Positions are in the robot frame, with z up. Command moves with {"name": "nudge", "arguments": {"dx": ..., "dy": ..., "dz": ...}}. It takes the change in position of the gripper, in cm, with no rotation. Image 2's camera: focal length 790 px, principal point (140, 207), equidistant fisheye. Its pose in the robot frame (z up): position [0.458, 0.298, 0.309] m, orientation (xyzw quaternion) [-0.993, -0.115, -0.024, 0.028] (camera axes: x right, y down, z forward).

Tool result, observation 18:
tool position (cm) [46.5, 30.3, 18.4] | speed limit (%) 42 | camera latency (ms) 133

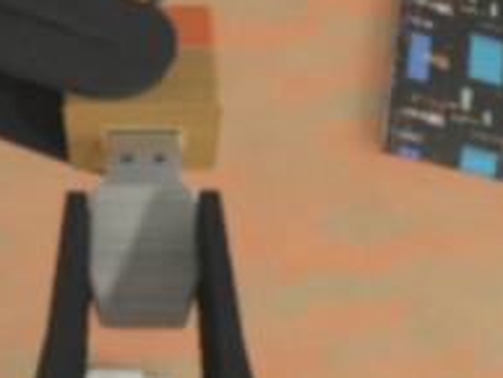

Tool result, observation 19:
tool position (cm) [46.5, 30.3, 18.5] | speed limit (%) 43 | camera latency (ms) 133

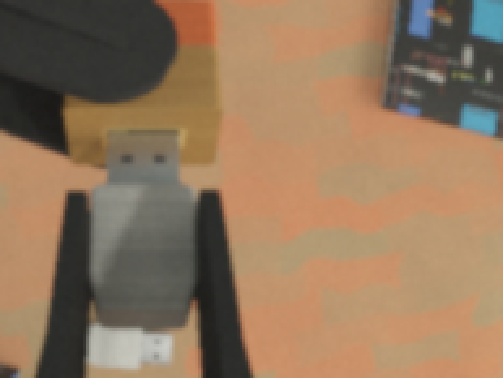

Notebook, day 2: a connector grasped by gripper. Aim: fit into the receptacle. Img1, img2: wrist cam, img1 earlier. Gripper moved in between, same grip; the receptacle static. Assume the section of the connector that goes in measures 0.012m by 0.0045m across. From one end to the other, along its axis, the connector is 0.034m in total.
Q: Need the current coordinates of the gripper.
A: [46.5, 30.3, 18.5]
